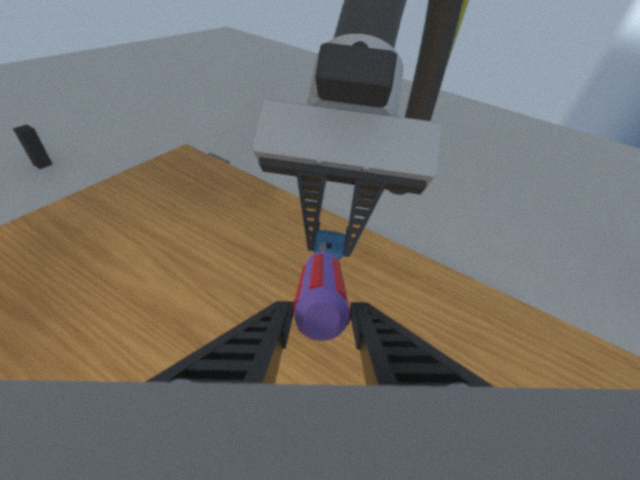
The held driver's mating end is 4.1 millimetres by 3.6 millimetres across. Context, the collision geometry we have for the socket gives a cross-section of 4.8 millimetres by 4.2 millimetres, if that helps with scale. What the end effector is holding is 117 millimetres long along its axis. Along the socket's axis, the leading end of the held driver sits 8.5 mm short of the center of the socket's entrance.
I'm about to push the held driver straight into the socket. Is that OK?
Not yet. Tilt the held driver's rear end 4 deg left and 8 deg toward the top of the picture, pivoting on its leading end. Twist it 16 deg counterclockwise, as seen from its rear end. Move the held driver 3 mm right and 1 mm toward the bottom of the picture. Then guide it straight in.
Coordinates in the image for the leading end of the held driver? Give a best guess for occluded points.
[323, 244]
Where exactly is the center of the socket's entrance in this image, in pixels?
[328, 245]
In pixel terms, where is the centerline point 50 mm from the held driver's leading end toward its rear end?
[322, 263]
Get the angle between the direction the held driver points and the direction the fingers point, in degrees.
0 deg
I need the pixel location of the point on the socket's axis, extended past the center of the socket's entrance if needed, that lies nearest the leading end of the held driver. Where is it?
[328, 246]
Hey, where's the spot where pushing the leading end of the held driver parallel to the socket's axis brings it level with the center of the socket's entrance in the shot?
[323, 243]
